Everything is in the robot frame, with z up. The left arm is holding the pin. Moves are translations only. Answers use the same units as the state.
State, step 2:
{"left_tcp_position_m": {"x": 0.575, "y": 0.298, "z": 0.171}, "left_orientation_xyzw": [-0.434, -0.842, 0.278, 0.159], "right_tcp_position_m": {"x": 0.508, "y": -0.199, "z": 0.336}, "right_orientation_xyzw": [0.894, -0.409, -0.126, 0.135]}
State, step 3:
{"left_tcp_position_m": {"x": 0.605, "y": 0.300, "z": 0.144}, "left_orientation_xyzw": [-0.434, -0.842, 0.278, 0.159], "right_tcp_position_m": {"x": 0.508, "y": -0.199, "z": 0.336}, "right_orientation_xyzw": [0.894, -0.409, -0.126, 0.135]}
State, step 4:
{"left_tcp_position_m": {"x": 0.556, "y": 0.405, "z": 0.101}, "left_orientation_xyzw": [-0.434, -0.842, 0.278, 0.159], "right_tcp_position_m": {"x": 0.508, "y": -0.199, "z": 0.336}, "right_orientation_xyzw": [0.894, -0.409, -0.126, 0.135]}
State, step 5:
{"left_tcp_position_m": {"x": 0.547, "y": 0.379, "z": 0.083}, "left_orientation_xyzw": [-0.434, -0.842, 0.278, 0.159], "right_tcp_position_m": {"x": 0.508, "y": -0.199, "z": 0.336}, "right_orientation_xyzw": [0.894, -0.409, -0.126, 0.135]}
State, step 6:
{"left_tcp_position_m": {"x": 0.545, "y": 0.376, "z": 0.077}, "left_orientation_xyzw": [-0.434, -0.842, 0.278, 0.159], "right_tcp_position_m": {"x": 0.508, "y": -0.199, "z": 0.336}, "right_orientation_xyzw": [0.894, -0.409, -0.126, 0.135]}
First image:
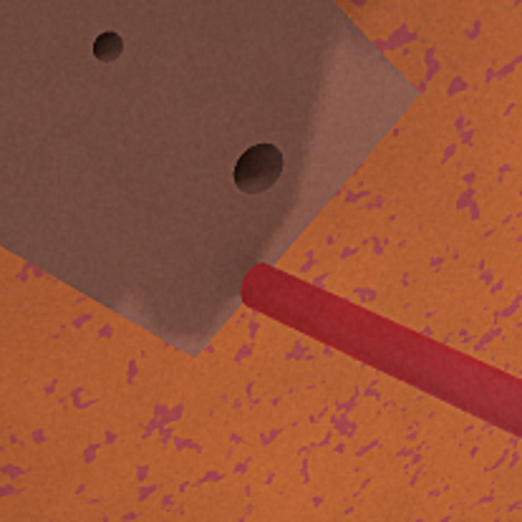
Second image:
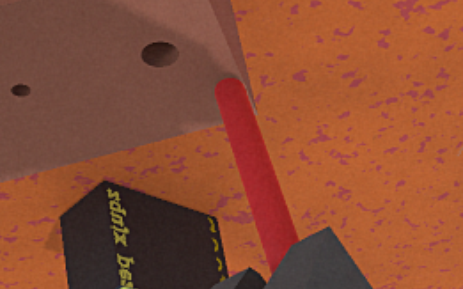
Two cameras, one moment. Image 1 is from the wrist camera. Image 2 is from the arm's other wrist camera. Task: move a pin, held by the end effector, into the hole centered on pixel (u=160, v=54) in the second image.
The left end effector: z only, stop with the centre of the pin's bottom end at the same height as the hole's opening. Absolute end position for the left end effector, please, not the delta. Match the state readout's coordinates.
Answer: {"x": 0.545, "y": 0.376, "z": 0.075}
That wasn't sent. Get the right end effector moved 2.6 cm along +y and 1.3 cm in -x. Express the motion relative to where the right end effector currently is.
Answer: {"x": -0.013, "y": 0.026, "z": 0.000}
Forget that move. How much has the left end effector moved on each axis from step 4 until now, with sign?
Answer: {"x": -0.011, "y": -0.029, "z": -0.024}
